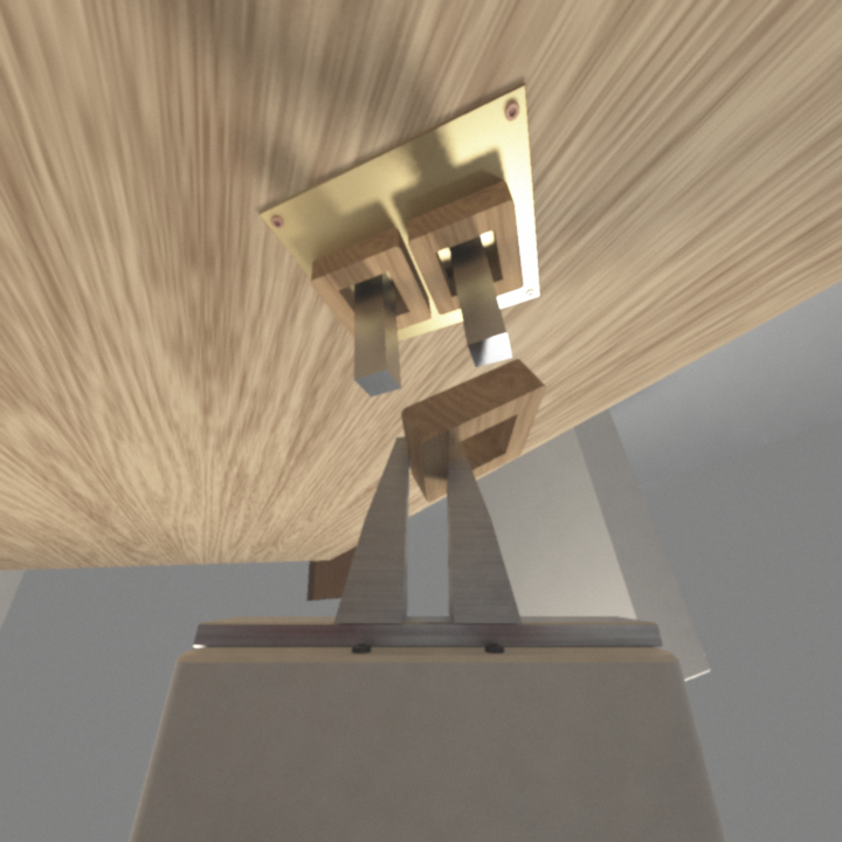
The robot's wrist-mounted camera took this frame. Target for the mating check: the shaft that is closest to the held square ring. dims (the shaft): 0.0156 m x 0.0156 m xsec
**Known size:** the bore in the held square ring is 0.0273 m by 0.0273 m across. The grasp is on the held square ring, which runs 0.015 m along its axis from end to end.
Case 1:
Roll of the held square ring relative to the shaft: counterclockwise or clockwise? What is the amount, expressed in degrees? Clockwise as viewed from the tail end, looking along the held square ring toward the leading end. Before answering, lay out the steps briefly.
Across its leading end, its midline runs from [406, 447] to [510, 399]
Matched to the shaft, that would run from [411, 456] to [510, 387]
So it's rolled about 19° clockwise
Answer: Clockwise, 19°

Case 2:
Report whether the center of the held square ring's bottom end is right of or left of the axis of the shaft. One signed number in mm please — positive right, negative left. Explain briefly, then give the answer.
Leading end at [460, 422], shaft at [490, 351]
Gap along the axis ≈ 27.3 mm
Pushed straight on, it lands at [451, 366]
Its miss has a component of 40.6 px left
Scale that way ≈ 2.43 px/mm
Offset = 40.6 / 2.43 = 16.7 mm
Answer: -16.7

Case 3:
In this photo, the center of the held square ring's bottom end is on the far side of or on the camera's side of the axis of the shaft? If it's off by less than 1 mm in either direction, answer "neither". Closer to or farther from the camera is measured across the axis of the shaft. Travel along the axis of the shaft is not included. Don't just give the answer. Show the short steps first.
Leading end at [460, 422], shaft at [490, 351]
Gap along the axis ≈ 27.3 mm
Pushed straight on, it lands at [451, 366]
Its miss has a component of 6.1 px away from the camera
Scale that way ≈ 1.49 px/mm
Offset = 6.1 / 1.49 = 4.1 mm
Answer: Far side

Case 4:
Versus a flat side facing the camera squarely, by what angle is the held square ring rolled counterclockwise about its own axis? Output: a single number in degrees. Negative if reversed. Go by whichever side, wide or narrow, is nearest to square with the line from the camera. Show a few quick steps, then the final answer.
Across its leading end, its midline runs from [406, 447] to [510, 399]
Square to the camera, that would run from [412, 457] to [510, 386]
So it's rolled about 22° clockwise
Answer: -22

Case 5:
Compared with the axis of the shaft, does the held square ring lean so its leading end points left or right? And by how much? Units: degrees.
Left, 24°

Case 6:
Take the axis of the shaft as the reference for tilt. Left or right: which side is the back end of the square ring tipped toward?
Right

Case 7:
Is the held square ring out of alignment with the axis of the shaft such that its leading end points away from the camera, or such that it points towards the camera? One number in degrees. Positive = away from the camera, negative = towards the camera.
2

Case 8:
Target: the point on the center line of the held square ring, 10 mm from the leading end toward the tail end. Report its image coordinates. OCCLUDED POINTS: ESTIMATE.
[474, 441]

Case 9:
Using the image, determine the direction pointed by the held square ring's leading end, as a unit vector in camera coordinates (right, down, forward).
[-0.47, -0.72, 0.51]

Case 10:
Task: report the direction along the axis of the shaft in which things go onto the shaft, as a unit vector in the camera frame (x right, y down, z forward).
[-0.09, -0.89, 0.45]

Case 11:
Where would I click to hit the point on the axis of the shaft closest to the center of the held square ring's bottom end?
[503, 408]
